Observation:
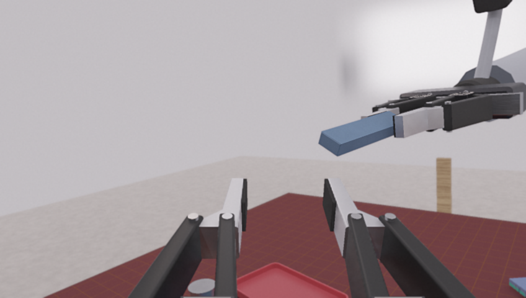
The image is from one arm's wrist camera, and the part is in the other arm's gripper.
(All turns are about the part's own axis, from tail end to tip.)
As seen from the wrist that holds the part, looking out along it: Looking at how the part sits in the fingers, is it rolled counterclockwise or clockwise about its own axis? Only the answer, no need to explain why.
counterclockwise
